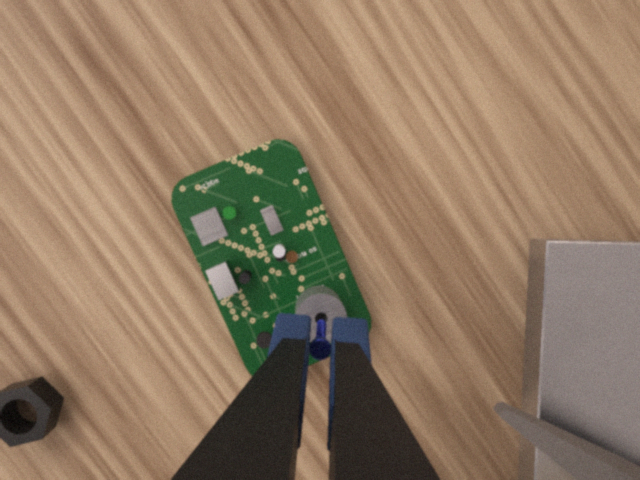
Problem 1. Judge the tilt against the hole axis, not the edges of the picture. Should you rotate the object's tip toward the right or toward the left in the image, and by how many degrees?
Toward the left, 4°
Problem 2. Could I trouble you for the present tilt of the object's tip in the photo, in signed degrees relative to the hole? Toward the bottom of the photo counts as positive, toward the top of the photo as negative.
-2°
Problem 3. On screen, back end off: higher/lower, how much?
Lower, 2°
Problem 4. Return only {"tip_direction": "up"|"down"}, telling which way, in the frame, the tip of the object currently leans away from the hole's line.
{"tip_direction": "up"}
